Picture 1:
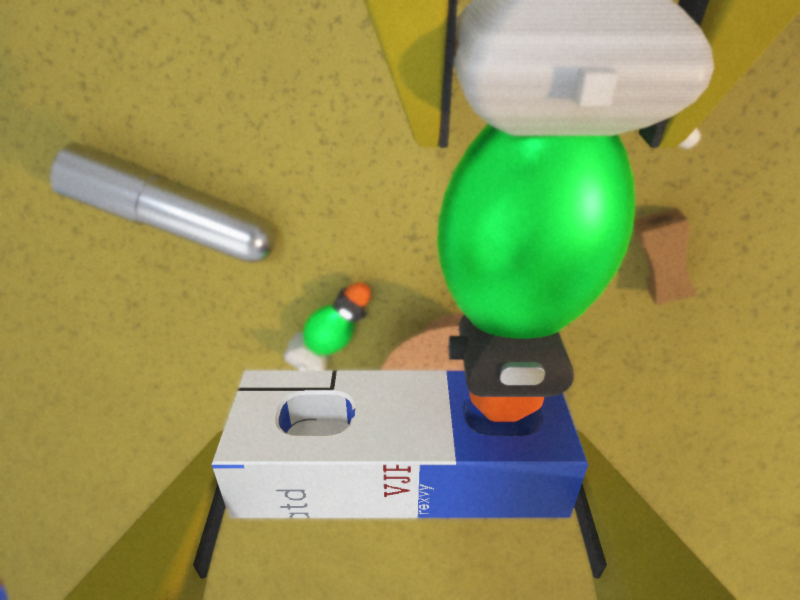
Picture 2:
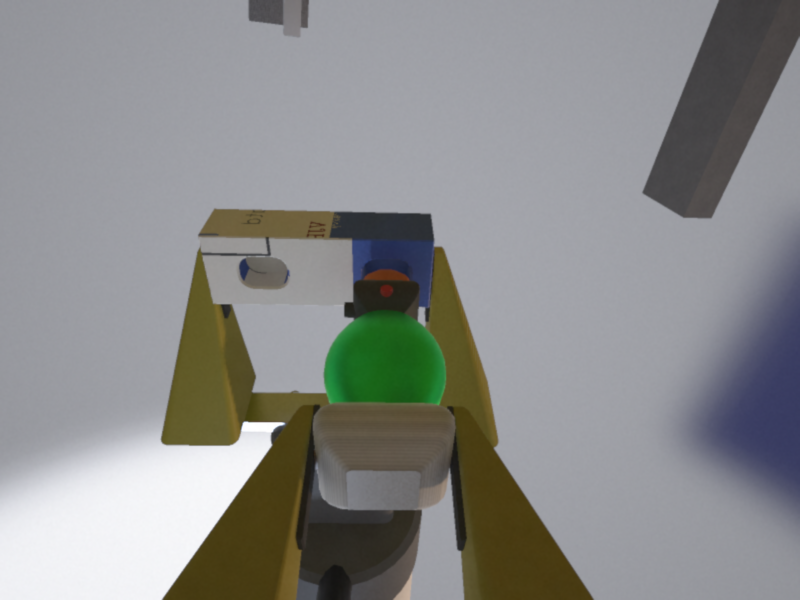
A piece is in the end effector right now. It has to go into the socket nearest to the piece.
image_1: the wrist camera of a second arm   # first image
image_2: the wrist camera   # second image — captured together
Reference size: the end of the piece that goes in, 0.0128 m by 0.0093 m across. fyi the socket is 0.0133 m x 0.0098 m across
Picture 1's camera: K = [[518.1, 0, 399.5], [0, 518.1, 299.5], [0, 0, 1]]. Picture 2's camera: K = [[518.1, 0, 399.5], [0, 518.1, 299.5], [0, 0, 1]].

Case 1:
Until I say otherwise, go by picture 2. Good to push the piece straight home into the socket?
Yes. It's lined up and straight, so push it straight in.

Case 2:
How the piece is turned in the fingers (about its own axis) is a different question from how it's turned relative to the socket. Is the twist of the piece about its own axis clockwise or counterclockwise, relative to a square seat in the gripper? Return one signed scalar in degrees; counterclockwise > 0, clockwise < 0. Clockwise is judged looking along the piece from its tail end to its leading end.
0.0

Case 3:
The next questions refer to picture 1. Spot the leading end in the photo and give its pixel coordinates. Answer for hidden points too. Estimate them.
(502, 411)

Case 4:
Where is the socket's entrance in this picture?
(502, 412)

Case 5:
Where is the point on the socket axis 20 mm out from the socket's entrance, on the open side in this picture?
(516, 326)

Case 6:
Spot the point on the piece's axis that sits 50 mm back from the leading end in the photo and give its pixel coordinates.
(548, 138)

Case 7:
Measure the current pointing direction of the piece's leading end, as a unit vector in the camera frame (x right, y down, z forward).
[0.00, 0.81, 0.58]

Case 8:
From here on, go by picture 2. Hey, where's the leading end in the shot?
(386, 276)

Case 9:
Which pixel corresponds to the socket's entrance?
(386, 275)

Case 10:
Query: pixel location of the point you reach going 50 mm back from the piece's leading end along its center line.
(384, 415)

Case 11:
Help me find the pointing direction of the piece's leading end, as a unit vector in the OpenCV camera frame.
[-0.01, -0.59, 0.80]

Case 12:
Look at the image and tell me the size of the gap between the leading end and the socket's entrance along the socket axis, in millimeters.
0 mm

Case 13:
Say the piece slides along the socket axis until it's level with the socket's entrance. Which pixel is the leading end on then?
(386, 276)

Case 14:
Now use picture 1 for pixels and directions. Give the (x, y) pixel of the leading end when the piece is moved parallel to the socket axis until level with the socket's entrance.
(502, 413)
